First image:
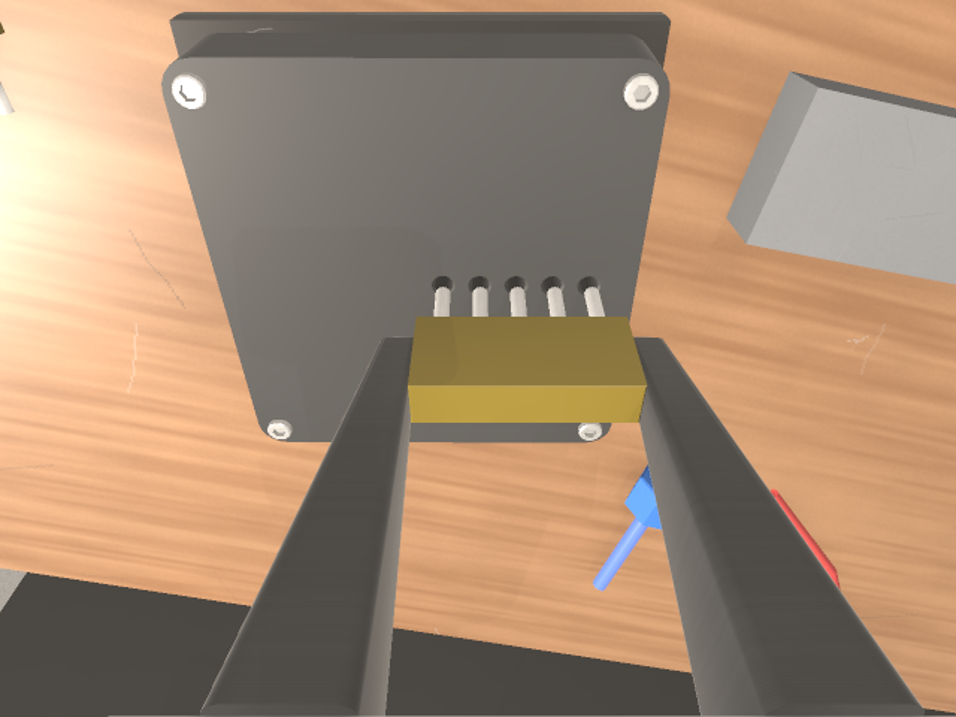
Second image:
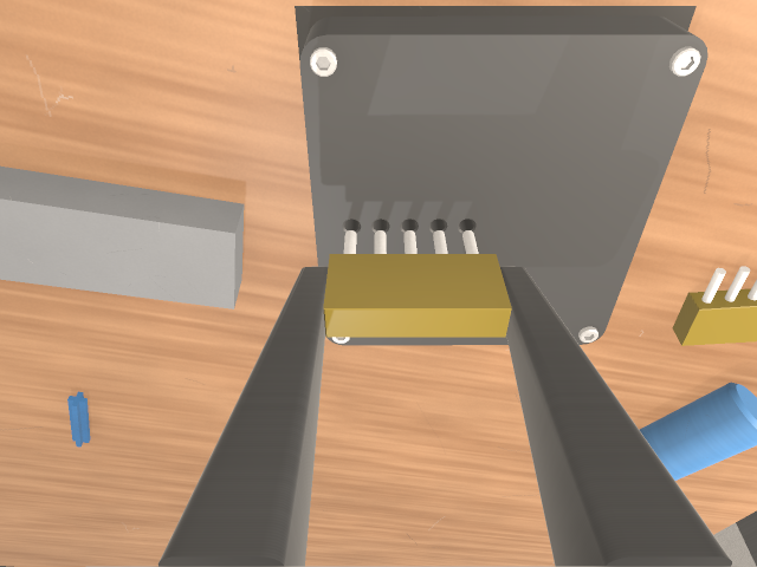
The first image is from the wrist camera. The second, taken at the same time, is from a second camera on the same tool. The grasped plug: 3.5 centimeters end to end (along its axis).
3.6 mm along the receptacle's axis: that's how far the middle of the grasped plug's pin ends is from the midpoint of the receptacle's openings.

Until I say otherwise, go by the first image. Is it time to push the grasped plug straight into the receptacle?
Yes. It's lined up and straight, so guide it straight in.
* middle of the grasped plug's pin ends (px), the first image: [517, 293]
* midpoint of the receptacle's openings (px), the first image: [516, 285]
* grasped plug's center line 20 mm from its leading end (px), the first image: [522, 351]
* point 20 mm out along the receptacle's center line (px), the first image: [520, 341]
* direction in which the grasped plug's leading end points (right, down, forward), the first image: [0.00, -0.64, 0.77]
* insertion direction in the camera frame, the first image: [0.00, -0.64, 0.77]
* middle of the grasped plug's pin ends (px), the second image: [409, 234]
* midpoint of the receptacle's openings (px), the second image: [409, 226]
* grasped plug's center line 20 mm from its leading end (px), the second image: [413, 281]
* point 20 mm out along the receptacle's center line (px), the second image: [413, 270]
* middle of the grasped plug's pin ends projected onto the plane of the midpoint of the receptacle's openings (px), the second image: [408, 227]
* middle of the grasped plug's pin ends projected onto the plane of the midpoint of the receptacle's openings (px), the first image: [516, 284]

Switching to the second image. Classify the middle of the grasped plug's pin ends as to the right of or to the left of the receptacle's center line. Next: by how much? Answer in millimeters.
0.1 mm left
